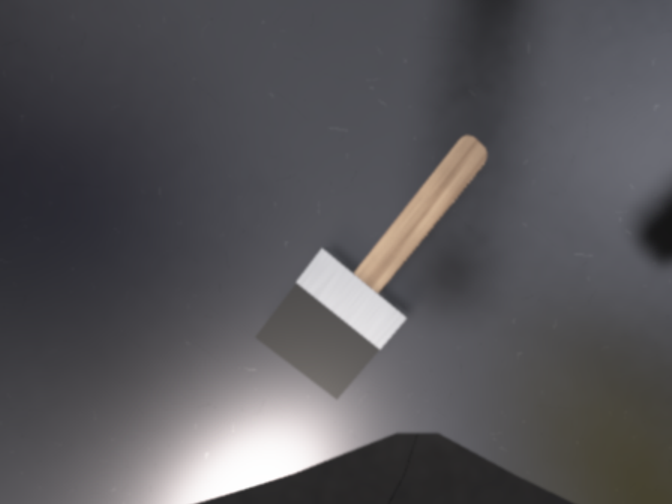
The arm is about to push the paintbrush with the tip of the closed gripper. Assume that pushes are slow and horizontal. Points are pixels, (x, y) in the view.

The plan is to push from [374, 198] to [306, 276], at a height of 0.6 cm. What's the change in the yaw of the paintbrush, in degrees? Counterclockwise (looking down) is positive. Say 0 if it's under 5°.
23
